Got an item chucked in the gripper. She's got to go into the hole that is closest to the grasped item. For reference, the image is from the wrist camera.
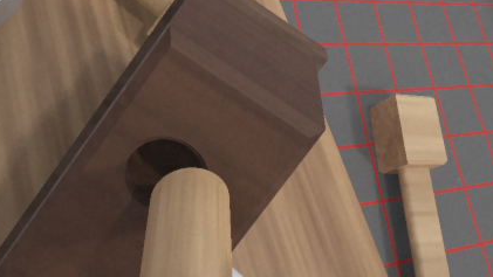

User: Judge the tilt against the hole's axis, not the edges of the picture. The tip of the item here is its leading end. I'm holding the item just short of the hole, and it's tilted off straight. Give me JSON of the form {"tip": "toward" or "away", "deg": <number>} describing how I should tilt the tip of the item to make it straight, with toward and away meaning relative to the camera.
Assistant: {"tip": "away", "deg": 5}

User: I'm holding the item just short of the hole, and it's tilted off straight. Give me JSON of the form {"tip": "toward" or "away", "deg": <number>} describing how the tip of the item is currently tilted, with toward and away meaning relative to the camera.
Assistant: {"tip": "toward", "deg": 5}

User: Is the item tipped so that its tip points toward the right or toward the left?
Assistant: Its tip points toward the left.

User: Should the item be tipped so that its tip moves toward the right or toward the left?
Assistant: Its tip should move toward the right.

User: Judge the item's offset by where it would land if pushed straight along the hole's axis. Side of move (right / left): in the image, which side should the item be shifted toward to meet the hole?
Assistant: Left

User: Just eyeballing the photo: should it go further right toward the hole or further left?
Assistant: It should go further left.
